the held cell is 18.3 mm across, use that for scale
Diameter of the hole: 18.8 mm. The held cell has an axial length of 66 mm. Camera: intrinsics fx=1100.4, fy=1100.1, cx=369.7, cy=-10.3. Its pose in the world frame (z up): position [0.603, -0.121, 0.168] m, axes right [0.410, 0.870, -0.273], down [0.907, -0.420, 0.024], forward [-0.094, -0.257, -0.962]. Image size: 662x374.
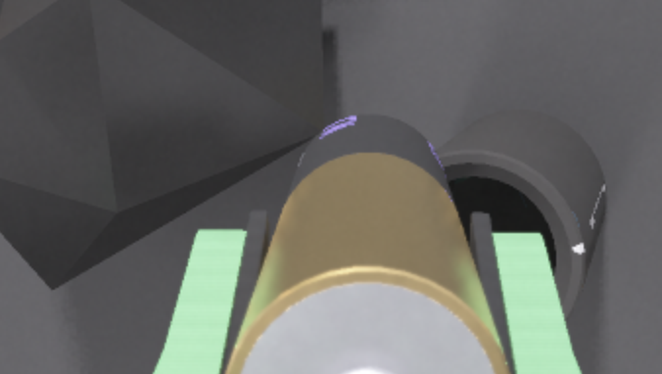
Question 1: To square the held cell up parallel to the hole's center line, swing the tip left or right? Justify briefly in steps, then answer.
Tip at [369, 189]
50 mm back along its center line: [368, 331]
If it were straight, that would be at [192, 317]
The difference has a component of 168.4 px right
At about 12.42 px/mm, that's 168.4 / 12.42 = 13.6 mm
Its tail end leans asin(13.6 / 50) = 16° that way, so its tip points left
=> Right
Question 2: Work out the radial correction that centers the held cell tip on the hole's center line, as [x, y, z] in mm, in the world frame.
[12.6, 7.8, 0.0]
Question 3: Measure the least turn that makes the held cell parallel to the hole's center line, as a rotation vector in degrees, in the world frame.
[14, -7, 0]
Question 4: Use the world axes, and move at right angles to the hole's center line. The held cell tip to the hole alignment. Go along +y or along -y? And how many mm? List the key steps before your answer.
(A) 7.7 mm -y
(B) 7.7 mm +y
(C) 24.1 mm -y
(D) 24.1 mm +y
Move right ≈ 12.4 mm, along [0.43, 0.90, 0.00]
Move toward the bottom of the picture ≈ 8.0 mm, along [0.90, -0.43, 0.00]
y: 12.4 × 0.9 + 8.0 × -0.43 = 7.7 mm
=> B
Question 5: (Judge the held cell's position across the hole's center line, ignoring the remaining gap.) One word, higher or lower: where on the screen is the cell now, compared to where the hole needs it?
higher
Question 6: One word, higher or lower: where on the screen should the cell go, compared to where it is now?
lower
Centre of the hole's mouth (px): [475, 257]
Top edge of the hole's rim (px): [475, 179]
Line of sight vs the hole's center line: 18°
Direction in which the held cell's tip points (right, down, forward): [0.00, -0.03, 1.00]
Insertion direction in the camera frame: [0.27, -0.02, 0.96]
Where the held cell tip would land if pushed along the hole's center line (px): [375, 185]
